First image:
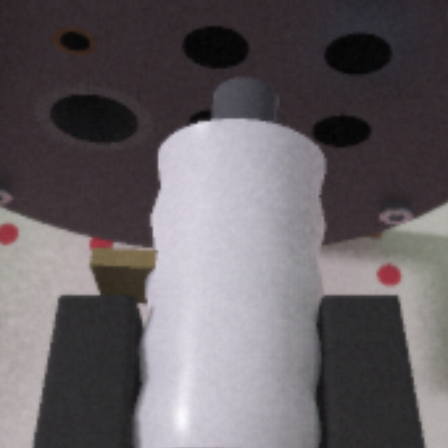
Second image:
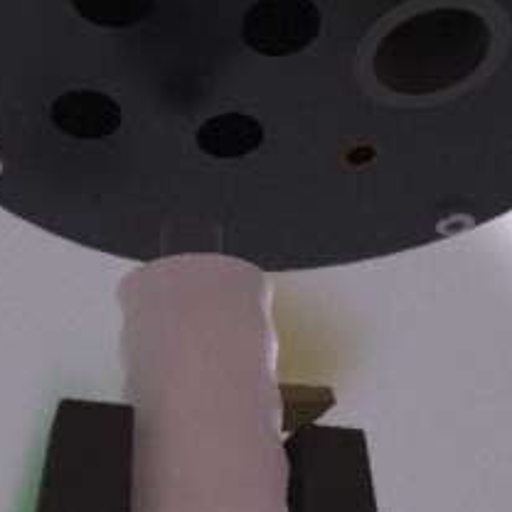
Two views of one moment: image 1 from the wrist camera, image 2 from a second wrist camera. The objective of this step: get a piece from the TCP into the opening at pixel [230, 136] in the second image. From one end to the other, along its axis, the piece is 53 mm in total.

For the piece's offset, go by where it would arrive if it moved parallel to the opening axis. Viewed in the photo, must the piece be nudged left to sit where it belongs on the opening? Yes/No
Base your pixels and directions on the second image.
No

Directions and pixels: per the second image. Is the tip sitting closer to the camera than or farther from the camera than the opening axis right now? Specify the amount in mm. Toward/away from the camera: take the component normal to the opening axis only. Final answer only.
Farther, 4.8 mm

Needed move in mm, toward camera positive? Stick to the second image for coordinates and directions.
4.8 mm
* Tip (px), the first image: (245, 95)
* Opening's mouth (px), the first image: (215, 48)
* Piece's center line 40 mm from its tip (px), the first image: (229, 364)
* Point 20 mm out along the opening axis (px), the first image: (207, 160)
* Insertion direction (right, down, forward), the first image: [0.06, -0.92, 0.38]
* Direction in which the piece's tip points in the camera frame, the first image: [0.06, -0.92, 0.38]
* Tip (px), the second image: (190, 229)
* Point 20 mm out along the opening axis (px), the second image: (239, 248)
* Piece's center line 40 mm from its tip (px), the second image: (204, 481)
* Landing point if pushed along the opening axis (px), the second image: (186, 159)
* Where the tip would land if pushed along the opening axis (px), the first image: (250, 21)

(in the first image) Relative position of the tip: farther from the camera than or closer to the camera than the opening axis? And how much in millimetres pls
Closer, 6.9 mm

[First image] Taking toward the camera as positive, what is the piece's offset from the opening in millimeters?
6.9 mm
